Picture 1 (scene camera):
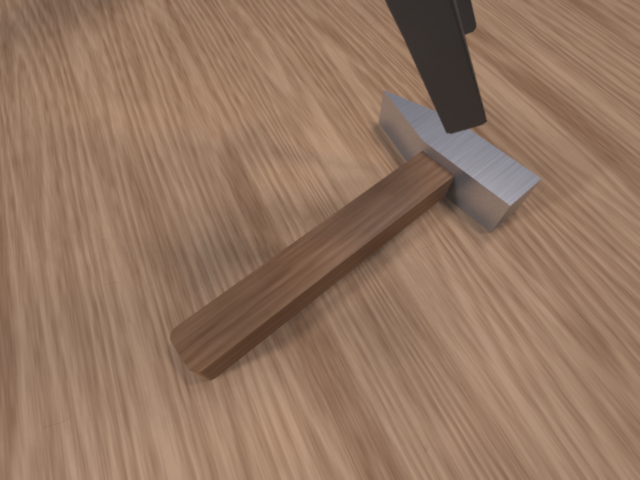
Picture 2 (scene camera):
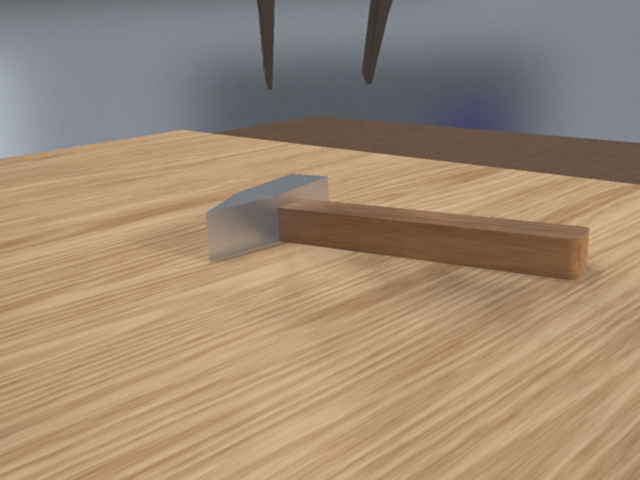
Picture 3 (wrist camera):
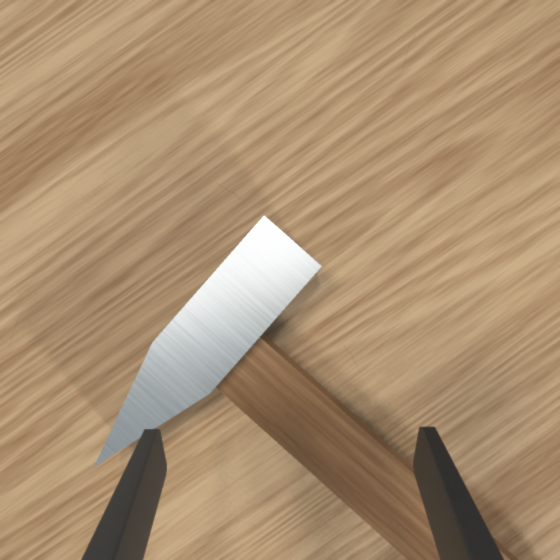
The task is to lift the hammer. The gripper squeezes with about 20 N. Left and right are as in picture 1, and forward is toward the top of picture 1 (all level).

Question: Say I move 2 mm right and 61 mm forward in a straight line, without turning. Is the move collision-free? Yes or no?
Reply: Yes
